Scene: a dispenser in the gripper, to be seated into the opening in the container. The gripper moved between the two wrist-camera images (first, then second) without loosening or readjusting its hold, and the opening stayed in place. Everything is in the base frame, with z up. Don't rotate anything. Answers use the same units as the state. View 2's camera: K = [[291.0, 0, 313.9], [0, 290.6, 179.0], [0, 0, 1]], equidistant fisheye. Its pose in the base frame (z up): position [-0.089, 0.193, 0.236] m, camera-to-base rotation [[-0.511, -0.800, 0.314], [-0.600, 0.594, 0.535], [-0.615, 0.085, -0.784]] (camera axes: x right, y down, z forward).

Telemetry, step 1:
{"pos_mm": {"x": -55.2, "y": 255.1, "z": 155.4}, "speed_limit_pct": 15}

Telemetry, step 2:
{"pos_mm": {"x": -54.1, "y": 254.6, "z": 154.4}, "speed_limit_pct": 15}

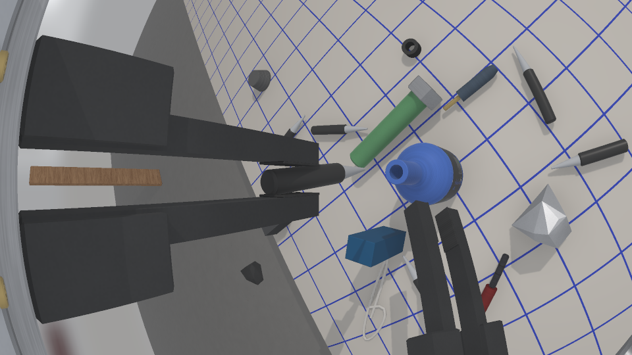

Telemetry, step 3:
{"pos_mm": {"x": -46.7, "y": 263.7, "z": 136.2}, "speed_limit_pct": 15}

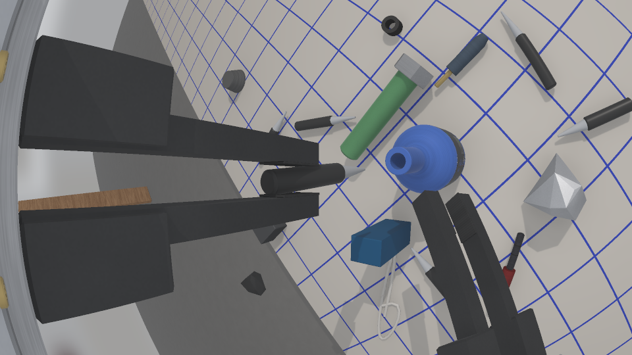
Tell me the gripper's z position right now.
136.2 mm
